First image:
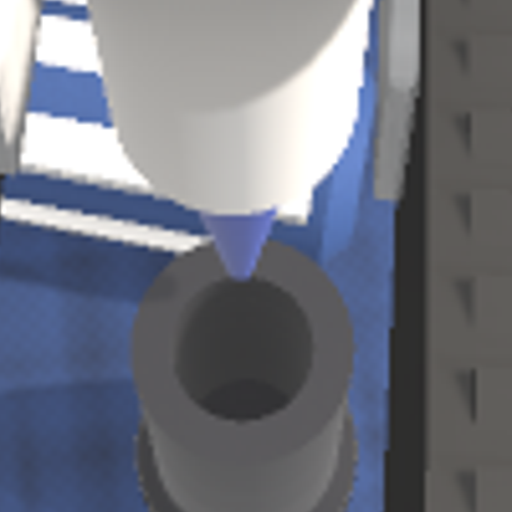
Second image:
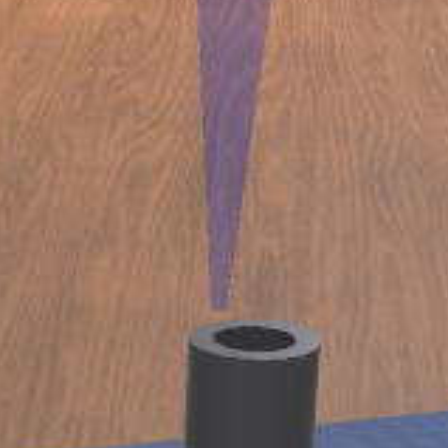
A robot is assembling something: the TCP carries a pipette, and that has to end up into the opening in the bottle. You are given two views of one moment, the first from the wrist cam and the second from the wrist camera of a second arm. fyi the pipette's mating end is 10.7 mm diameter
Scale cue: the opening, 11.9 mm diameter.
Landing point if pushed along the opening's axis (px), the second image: [216, 341]
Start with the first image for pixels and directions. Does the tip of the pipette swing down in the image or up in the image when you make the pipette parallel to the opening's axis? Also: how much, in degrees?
0 degrees
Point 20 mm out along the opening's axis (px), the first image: [240, 294]
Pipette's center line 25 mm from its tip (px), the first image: [237, 187]
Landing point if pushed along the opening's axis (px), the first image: [240, 280]
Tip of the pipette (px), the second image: [218, 307]
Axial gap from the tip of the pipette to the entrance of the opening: 5 mm
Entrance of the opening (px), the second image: [254, 338]
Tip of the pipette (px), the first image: [240, 267]
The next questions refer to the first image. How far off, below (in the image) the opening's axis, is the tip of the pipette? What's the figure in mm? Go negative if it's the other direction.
-6
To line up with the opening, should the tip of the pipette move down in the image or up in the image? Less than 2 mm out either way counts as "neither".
Down
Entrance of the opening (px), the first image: [242, 347]
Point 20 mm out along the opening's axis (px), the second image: [262, 198]
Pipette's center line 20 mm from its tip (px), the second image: [225, 164]
